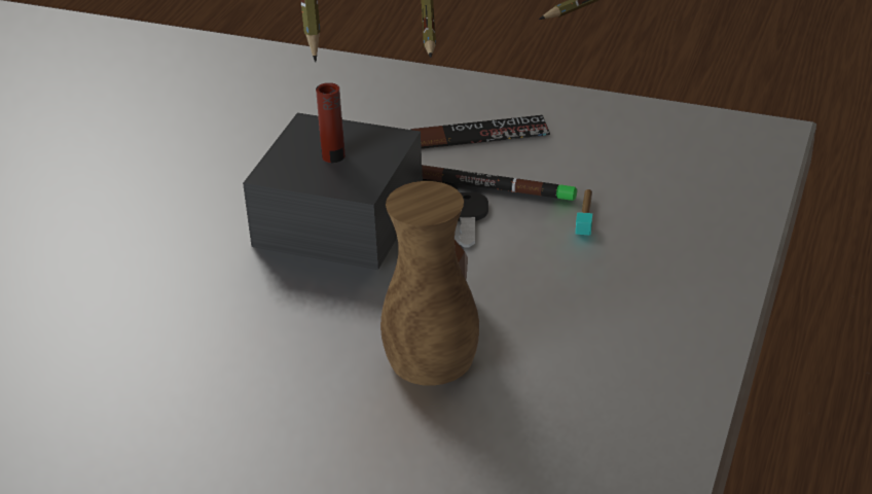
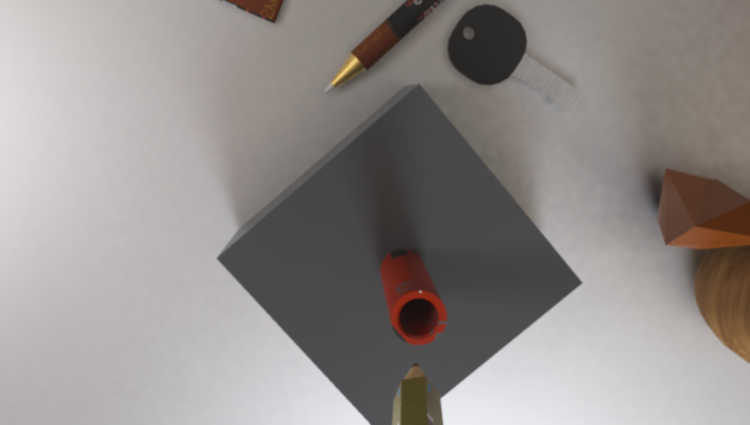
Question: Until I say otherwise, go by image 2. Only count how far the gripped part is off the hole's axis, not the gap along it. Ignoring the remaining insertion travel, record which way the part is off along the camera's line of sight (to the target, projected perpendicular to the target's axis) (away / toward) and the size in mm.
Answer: Away, 3.3 mm

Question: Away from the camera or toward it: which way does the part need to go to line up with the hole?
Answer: toward

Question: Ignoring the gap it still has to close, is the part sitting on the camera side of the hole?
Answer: No

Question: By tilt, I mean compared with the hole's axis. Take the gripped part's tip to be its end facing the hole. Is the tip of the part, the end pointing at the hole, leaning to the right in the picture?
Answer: Yes

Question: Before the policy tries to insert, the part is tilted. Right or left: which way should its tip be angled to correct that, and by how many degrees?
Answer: Left, 5 degrees

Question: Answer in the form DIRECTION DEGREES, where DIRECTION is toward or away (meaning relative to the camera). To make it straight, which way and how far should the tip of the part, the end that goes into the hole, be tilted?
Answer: toward 3

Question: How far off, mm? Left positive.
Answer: 3.3 mm

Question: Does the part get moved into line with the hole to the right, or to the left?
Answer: right
